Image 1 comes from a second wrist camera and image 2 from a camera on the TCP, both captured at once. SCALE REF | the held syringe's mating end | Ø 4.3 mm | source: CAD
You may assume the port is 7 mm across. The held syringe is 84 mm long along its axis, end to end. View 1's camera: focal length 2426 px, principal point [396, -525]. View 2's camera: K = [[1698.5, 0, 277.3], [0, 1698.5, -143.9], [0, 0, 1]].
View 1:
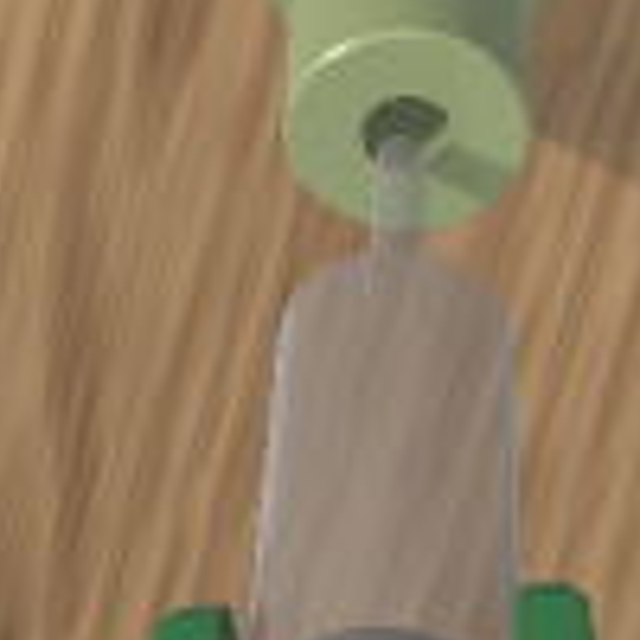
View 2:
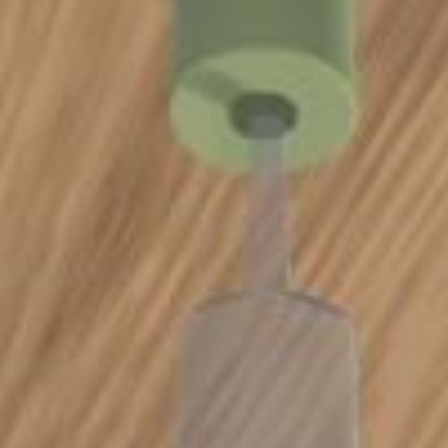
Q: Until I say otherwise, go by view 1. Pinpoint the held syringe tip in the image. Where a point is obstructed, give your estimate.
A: [401, 155]
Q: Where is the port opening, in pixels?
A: [407, 135]
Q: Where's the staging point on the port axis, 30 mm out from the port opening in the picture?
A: [405, 453]
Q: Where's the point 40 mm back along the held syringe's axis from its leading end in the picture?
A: [388, 555]
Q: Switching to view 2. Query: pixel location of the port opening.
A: [262, 115]
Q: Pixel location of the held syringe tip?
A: [267, 125]
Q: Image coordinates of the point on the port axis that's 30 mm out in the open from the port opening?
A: [261, 391]
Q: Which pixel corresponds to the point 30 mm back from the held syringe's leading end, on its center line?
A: [266, 427]
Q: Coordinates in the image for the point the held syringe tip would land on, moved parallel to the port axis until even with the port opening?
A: [267, 112]
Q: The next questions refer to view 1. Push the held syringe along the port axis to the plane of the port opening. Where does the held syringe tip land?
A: [401, 140]
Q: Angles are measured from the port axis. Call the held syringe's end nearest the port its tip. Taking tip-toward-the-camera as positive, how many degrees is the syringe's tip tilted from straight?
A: -7 degrees
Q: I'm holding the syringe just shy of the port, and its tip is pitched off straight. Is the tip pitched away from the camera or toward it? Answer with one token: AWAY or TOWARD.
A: AWAY
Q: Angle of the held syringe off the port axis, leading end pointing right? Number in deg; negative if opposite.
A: +1
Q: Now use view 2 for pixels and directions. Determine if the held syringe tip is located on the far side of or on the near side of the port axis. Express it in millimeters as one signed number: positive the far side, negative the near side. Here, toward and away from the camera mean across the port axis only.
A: -0.5
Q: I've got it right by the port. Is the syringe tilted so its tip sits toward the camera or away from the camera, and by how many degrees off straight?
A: Tip toward the camera, 7°
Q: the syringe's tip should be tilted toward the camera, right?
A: no
